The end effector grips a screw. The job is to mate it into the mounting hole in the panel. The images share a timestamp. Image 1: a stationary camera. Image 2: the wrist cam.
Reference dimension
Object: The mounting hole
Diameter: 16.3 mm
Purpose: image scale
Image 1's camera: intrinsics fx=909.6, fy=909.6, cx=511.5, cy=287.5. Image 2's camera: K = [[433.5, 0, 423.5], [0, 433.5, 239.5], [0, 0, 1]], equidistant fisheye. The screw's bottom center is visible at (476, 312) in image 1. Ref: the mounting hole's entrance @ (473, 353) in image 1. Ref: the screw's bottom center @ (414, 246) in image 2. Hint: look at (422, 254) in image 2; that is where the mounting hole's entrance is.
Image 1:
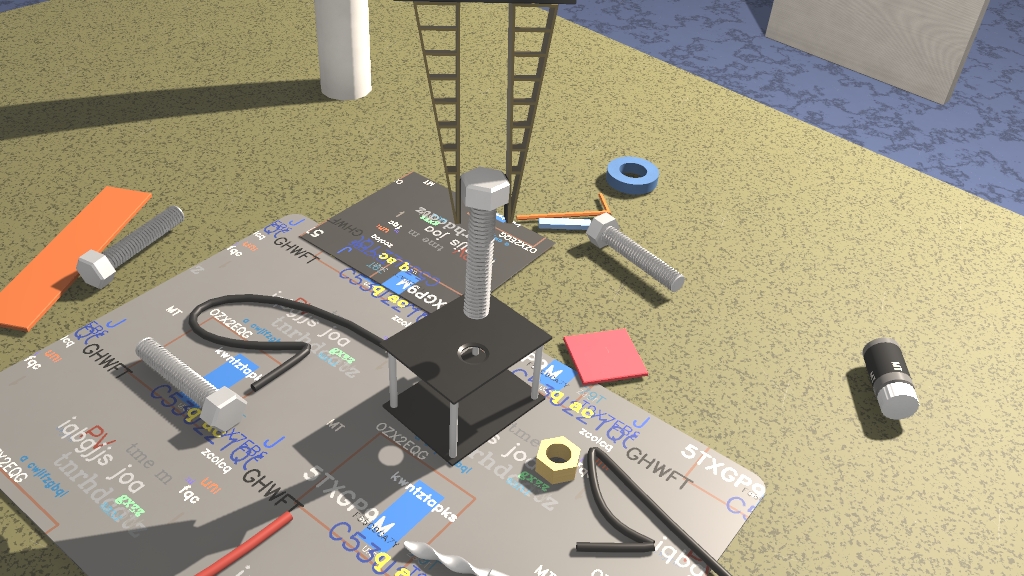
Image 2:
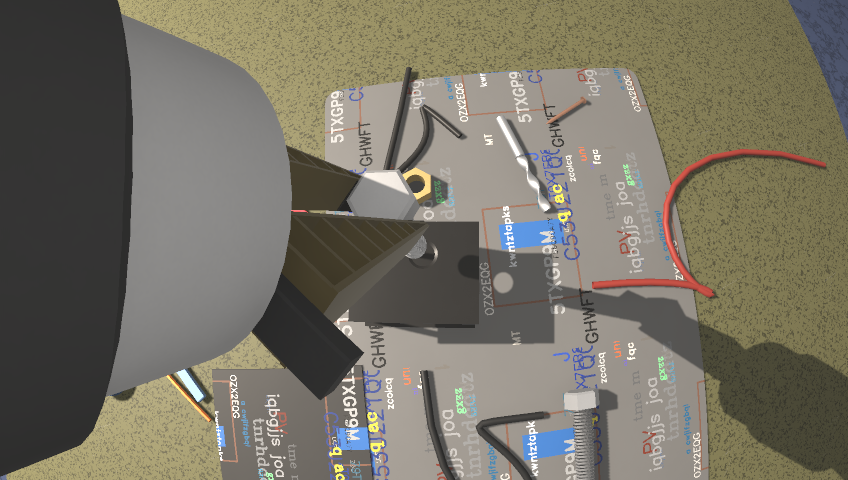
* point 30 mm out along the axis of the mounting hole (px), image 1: (474, 318)
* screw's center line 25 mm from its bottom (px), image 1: (478, 279)
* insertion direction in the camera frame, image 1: [-0.06, 0.77, 0.63]
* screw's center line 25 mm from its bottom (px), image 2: (407, 237)
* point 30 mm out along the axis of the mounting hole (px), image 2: (419, 243)
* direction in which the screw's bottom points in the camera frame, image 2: [0.12, 0.22, 0.97]
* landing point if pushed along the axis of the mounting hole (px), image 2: (418, 257)
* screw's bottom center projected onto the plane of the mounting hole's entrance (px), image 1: (474, 349)
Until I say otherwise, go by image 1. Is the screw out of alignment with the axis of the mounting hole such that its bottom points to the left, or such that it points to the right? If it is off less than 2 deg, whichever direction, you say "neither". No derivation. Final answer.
neither
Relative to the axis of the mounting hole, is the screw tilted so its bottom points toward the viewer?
yes
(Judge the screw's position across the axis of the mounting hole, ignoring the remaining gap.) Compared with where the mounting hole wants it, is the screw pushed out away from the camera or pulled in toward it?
Pushed out
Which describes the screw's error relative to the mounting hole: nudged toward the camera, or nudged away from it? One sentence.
It's nudged away from the camera.
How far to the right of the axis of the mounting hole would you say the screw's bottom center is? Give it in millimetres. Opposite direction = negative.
+0.7
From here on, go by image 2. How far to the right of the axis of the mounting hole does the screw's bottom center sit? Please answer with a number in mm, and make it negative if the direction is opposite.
-3.1
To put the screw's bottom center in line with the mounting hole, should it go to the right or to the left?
right
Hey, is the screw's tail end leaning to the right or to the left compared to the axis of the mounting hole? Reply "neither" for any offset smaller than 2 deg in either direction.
left
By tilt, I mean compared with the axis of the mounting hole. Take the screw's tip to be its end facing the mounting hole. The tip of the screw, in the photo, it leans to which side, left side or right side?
right
